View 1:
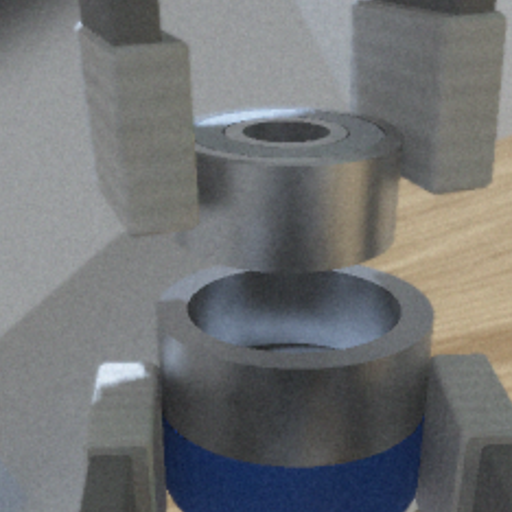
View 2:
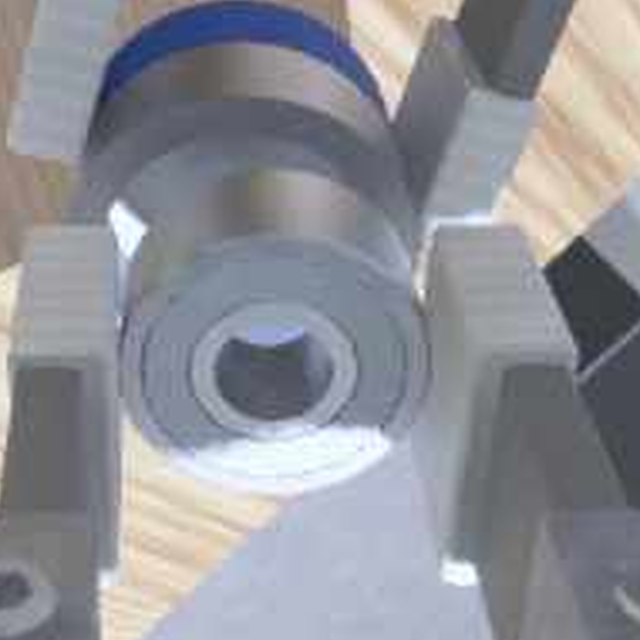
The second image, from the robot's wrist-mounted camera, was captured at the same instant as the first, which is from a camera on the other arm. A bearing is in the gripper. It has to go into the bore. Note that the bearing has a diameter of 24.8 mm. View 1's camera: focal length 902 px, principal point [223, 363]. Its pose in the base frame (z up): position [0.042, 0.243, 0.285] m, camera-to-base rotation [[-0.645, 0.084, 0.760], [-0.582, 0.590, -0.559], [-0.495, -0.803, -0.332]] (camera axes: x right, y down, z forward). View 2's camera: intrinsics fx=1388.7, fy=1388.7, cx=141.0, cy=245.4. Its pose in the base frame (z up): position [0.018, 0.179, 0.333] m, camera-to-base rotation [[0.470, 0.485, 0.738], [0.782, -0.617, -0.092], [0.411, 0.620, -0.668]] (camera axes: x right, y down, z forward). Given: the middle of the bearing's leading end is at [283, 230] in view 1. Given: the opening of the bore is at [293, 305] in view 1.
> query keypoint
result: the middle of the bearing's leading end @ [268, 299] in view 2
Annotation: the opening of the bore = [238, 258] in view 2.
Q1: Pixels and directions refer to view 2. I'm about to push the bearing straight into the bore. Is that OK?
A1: Not yet. Shift the bearing 2.4 mm left and 2.0 mm away from the camera. Then slide it straight in.
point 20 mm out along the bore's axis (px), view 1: [297, 139]
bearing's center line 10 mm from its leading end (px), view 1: [285, 142]
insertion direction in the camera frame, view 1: [0.02, 0.89, 0.45]
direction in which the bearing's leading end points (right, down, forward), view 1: [0.01, 0.88, 0.47]
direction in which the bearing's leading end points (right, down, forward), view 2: [0.04, -0.49, 0.87]
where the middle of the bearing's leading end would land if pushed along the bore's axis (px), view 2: [263, 238]
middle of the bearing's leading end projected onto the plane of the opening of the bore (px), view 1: [282, 314]

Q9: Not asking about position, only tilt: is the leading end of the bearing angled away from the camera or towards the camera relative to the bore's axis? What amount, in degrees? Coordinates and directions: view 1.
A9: 1° away
